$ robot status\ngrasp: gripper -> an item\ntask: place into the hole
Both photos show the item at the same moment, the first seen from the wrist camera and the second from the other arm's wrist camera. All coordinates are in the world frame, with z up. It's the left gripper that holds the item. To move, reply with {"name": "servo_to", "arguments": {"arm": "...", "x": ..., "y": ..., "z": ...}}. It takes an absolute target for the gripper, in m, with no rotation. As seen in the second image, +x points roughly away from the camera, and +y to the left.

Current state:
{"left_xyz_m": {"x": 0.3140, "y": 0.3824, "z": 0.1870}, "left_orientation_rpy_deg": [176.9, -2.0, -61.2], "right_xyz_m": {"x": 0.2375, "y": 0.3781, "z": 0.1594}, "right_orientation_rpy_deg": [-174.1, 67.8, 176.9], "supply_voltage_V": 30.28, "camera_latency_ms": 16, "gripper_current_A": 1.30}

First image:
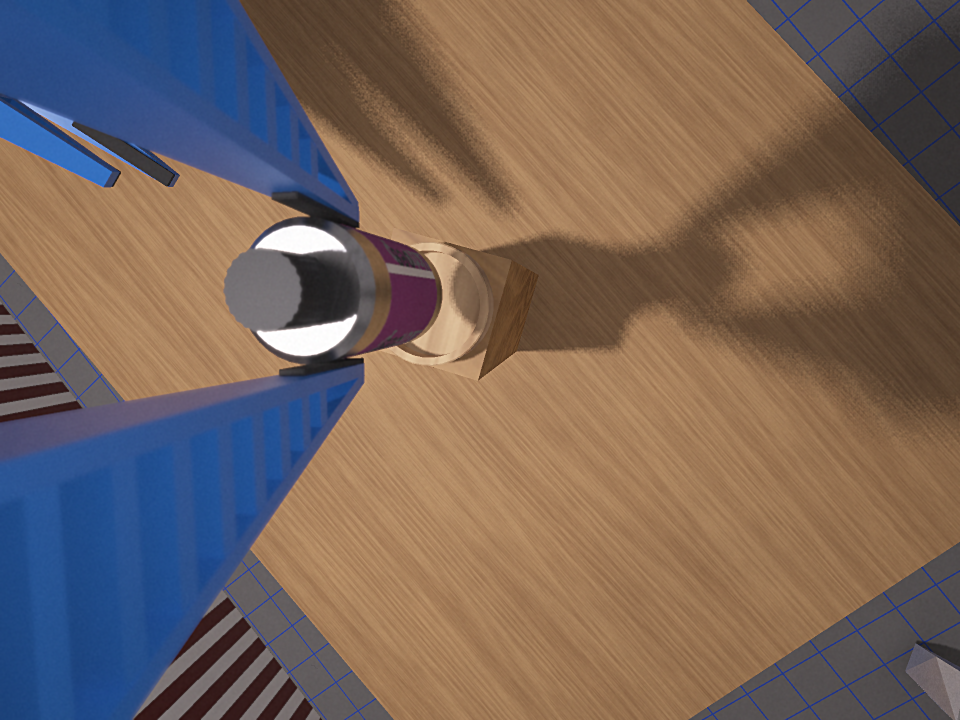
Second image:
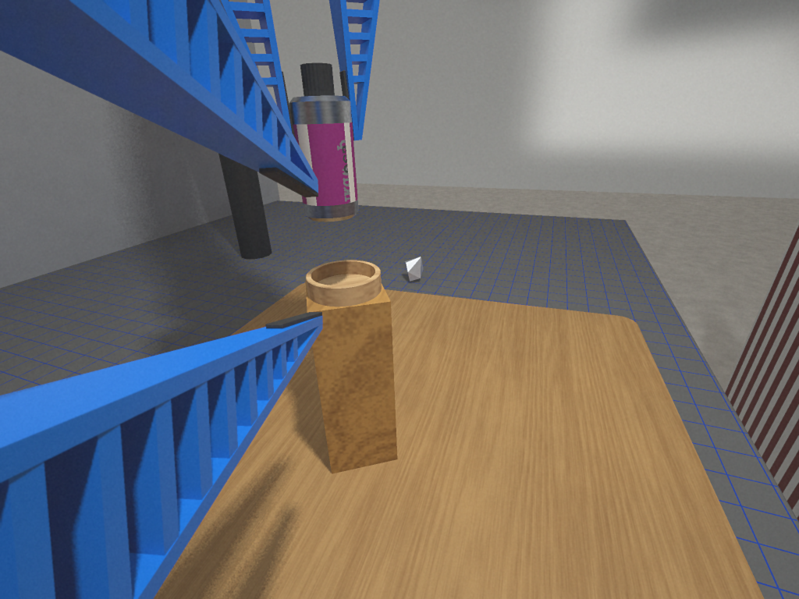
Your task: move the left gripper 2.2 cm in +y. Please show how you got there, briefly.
Now at {"x": 0.3140, "y": 0.3824, "z": 0.1870}
Move by {"x": 0.0000, "y": 0.0220, "z": 0.0000}
x: 0.3140 + 0.0000 = 0.3140
y: 0.3824 + 0.0220 = 0.4044
z: 0.1870 + 0.0000 = 0.1870
Answer: {"name": "servo_to", "arguments": {"arm": "left", "x": 0.3140, "y": 0.4044, "z": 0.1870}}
